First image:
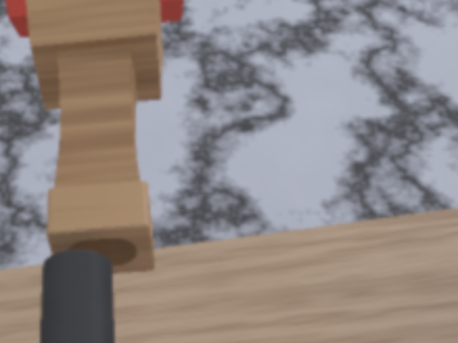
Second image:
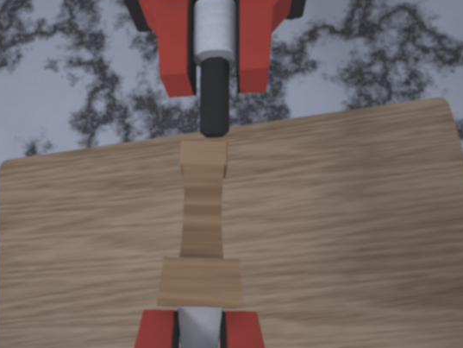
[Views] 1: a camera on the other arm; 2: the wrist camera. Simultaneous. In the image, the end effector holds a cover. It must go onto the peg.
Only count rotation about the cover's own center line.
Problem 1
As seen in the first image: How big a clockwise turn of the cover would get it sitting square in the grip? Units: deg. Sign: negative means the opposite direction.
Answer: 0
